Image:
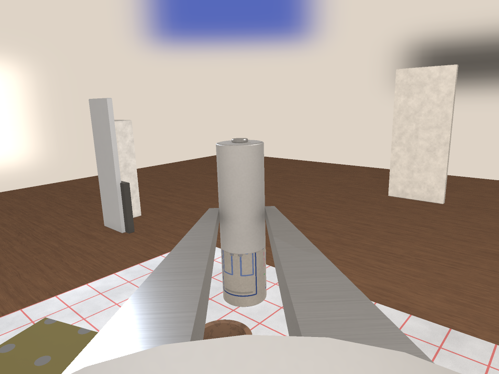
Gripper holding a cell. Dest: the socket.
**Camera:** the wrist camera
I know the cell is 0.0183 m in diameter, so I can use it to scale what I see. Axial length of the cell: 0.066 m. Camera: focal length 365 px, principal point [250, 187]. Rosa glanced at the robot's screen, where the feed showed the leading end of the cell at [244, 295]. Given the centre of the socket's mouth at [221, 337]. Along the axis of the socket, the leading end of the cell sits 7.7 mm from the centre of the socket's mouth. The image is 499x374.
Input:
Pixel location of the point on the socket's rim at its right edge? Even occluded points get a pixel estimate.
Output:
[246, 335]

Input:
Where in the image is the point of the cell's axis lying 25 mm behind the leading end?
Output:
[243, 240]

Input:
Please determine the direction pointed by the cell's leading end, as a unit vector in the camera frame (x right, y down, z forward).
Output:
[0.03, 0.97, 0.23]

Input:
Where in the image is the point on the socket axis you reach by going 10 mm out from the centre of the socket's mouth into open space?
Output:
[220, 314]

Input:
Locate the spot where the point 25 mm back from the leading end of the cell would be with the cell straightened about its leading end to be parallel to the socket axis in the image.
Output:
[243, 240]

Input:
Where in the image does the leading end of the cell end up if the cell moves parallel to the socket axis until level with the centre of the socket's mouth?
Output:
[245, 312]

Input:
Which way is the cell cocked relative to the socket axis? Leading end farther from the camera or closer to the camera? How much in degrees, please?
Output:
0°

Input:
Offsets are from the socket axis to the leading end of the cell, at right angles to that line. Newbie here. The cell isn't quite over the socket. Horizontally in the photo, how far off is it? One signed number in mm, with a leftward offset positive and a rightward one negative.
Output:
-9.9 mm

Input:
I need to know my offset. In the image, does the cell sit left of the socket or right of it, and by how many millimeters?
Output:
Right of it, 9.9 mm

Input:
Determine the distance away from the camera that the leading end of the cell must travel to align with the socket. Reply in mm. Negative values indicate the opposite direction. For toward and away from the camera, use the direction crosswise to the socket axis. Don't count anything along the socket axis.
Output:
-16.2

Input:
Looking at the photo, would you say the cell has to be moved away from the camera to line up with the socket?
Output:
No

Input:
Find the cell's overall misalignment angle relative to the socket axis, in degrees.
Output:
0
